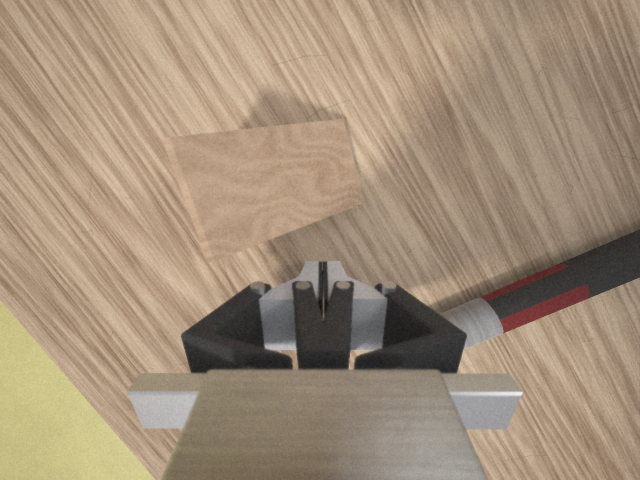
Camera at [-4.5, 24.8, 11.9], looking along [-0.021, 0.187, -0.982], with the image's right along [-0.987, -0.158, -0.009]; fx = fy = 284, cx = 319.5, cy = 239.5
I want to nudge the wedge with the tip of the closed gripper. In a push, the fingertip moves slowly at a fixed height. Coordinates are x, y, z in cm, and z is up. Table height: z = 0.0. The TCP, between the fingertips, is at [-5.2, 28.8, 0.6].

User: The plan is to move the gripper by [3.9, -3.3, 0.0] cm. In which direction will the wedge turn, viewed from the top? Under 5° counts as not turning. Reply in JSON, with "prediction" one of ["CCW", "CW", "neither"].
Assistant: {"prediction": "CW"}
